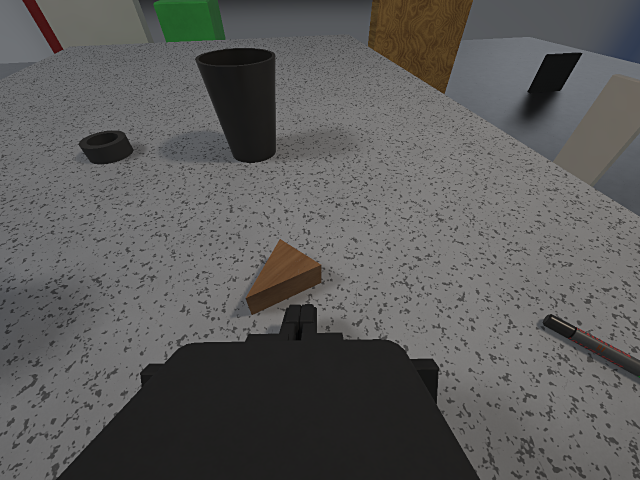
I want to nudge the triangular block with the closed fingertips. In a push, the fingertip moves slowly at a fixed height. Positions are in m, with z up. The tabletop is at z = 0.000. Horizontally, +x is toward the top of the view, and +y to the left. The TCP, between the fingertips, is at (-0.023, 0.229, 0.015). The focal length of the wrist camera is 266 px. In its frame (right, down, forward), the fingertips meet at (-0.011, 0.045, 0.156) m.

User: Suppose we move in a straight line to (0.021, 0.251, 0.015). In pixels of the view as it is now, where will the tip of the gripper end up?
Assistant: (274, 259)

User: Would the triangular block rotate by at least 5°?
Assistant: Yes.

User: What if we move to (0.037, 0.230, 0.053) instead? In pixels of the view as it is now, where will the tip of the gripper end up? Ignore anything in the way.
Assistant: (302, 202)
